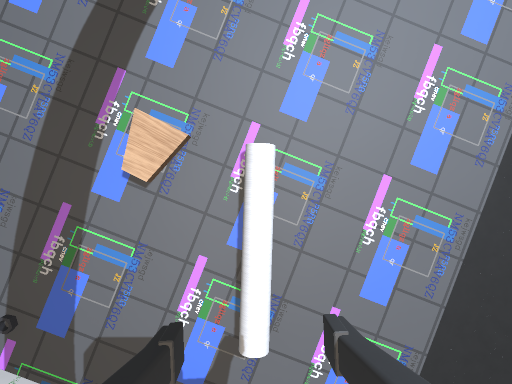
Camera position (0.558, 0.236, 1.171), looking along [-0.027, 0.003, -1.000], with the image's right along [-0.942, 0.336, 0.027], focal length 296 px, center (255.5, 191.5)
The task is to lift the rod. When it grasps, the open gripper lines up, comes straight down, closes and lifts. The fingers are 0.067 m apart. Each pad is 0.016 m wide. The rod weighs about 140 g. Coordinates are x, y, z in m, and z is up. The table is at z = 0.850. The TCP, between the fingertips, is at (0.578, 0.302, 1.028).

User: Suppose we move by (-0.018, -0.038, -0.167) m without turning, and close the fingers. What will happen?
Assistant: It's held firmly, and lifts cleanly.

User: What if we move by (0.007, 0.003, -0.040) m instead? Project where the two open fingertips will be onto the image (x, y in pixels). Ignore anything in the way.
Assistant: (189, 318) and (298, 312)
